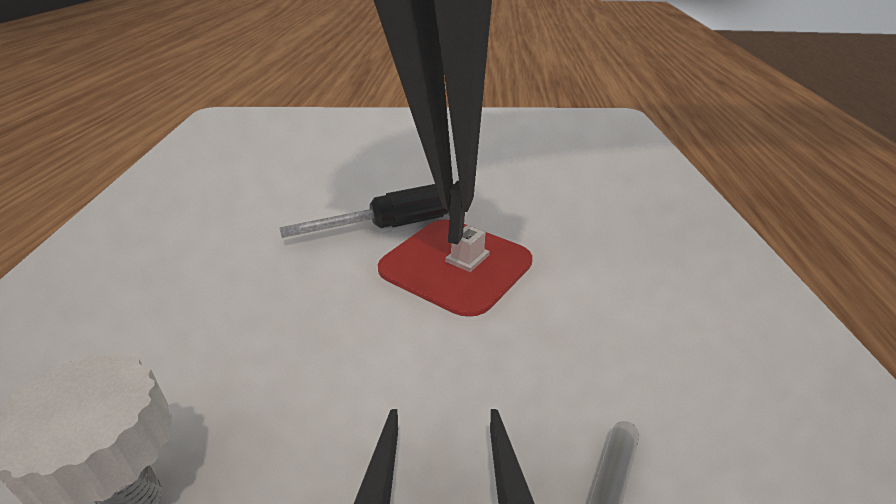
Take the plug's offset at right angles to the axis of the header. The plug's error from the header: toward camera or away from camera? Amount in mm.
Toward camera, 12 mm.
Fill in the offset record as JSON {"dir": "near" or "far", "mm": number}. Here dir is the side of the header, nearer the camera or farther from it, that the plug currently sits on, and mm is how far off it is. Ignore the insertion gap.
{"dir": "near", "mm": 12}
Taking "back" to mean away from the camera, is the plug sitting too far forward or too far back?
too far forward
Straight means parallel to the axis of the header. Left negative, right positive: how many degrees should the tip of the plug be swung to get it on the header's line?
3°
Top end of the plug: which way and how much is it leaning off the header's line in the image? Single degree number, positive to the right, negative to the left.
3°
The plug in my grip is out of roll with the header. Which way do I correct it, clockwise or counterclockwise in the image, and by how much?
Clockwise, by 16°.
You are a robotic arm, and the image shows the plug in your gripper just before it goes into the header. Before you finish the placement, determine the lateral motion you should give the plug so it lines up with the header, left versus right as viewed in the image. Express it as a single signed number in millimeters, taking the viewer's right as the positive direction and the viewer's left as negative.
+6 mm
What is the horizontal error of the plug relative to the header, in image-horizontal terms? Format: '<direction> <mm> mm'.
left 6 mm
